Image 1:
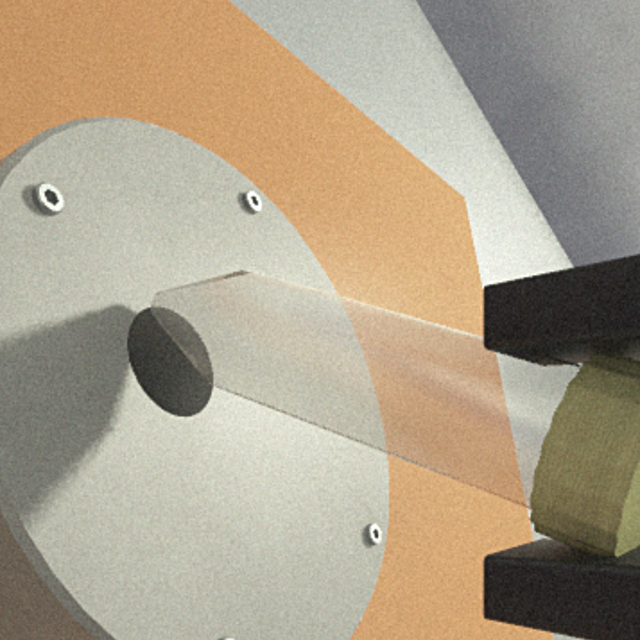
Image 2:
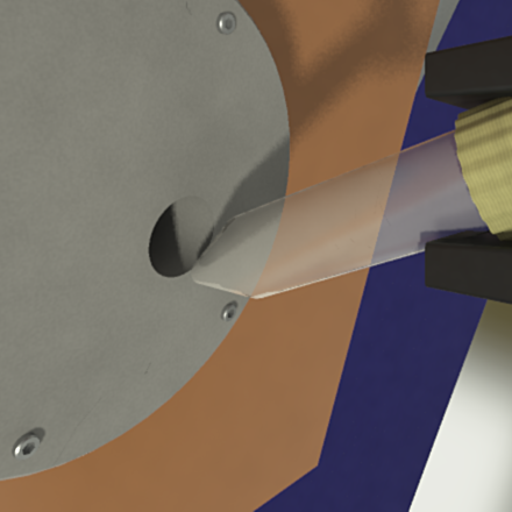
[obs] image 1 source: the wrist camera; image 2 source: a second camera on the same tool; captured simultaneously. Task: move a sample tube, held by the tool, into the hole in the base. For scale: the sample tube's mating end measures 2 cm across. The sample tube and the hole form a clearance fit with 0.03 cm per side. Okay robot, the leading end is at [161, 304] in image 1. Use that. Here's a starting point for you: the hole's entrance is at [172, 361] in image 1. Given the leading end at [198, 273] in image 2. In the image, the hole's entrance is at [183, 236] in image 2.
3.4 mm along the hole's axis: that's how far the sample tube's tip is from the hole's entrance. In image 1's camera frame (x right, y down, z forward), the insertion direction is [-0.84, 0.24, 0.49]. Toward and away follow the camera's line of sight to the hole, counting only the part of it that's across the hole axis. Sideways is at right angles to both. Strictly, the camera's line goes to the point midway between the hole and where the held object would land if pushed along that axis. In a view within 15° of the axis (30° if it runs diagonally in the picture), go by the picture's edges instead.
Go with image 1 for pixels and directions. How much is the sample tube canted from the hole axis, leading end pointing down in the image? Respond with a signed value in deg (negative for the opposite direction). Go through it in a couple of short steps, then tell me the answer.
Leading end at [161, 304]
50 mm back along its center line: [401, 385]
If it were straight, that would be at [406, 191]
The difference has a component of 173.9 px down in the image
At about 6.97 px/mm, that's 173.9 / 6.97 = 24.9 mm
Its back end leans asin(24.9 / 50) = 30° that way, so its leading end points up in the image
So: -30
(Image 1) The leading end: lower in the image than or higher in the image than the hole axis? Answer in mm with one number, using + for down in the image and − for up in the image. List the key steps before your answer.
Leading end at [161, 304], hole at [172, 361]
Gap along the axis ≈ 3.4 mm
Pushed straight in, it lands at [148, 311]
Its miss has a component of 56.2 px up in the image
Scale that way ≈ 5.77 px/mm
Offset = 56.2 / 5.77 = 9.7 mm
So: -9.7
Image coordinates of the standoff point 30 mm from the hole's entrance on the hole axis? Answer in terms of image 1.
[305, 307]
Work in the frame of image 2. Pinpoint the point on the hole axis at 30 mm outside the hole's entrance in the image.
[279, 277]
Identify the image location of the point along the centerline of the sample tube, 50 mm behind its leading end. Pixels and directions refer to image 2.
[365, 216]
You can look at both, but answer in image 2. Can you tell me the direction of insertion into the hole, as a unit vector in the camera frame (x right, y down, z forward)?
[-0.85, -0.24, 0.48]
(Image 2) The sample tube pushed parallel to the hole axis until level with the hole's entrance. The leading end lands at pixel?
[188, 269]
